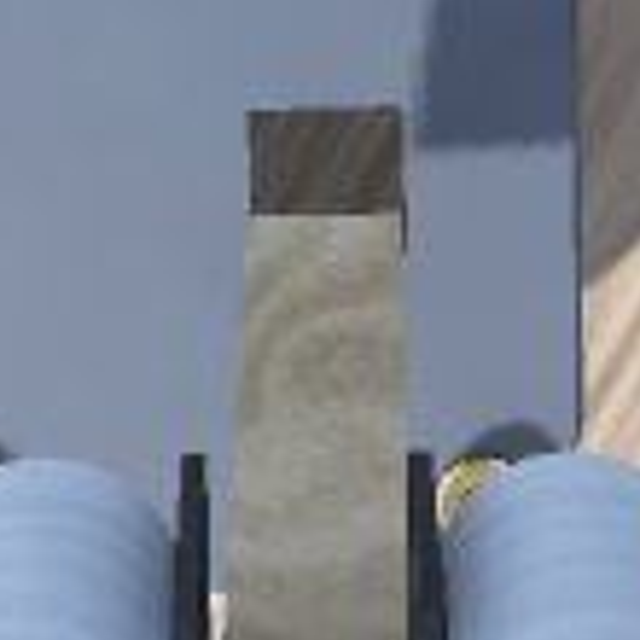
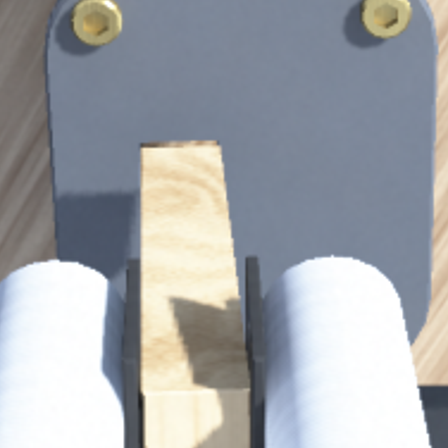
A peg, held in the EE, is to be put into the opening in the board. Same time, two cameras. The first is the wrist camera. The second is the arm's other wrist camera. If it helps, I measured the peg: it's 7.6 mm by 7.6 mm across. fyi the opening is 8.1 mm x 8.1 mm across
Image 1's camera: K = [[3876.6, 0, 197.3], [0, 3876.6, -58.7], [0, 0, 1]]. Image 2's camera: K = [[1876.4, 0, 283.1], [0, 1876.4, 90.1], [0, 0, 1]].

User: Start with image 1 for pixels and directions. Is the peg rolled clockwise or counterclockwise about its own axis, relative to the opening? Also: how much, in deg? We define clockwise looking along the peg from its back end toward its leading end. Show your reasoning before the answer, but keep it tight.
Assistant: Across its leading end, its midline runs from [249, 280] to [401, 279]
Matched to the opening, that would run from [249, 281] to [401, 278]
So it's rolled about 1° clockwise
=> clockwise, 1°
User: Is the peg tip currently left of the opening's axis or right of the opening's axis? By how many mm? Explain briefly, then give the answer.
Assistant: Leading end at [324, 280], opening at [328, 181]
Gap along the axis ≈ 6.9 mm
Pushed straight in, it lands at [323, 231]
Its miss has a component of 6.4 px left
Scale that way ≈ 19.27 px/mm
Offset = 6.4 / 19.27 = 0.3 mm
=> left, 0.3 mm
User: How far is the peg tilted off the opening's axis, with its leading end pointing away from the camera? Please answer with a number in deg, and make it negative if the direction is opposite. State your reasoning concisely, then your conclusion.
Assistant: If it were straight, the peg would be seen about 21° from end-on
It's seen about 28° from end-on
Its back end leans 28 - 21 = 7° away from the camera, so its leading end points towards the camera
=> -7
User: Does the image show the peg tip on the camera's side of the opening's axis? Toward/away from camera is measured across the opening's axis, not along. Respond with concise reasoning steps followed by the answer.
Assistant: Image 1: leading end at [324, 280], opening at [328, 181]
Image 2: leading end at [181, 183], opening at [179, 177]
Let g be the gap along the axis, d the offset away from image 1's camera, and s the offset to the right in image 1
s ≈ -0.3 mm
In image 1 it looks 4.9 mm out along the axis: 0.34 g + 0.94 d = 4.9
In image 2 it looks 0.6 mm out along the axis: 0.45 g - 0.89 d + 0.03 s = 0.6
Solving: g = 6.8 mm, d = 2.8 mm
=> no
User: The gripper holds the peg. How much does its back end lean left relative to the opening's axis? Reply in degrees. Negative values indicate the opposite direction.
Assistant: 1
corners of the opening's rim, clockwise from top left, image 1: [247, 110], [404, 105], [408, 252], [253, 257]
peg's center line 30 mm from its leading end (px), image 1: [318, 612]
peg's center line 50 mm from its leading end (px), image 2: [195, 411]
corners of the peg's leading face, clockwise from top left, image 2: [141, 147], [219, 145], [220, 218], [143, 220]
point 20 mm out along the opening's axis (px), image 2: [178, 273]
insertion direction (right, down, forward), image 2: [-0.05, -0.41, 0.91]
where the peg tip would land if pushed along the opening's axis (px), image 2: [181, 152]
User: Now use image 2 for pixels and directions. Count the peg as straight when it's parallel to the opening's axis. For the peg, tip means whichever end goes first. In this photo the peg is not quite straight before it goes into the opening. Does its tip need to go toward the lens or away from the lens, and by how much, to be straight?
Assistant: Toward the lens, 7°
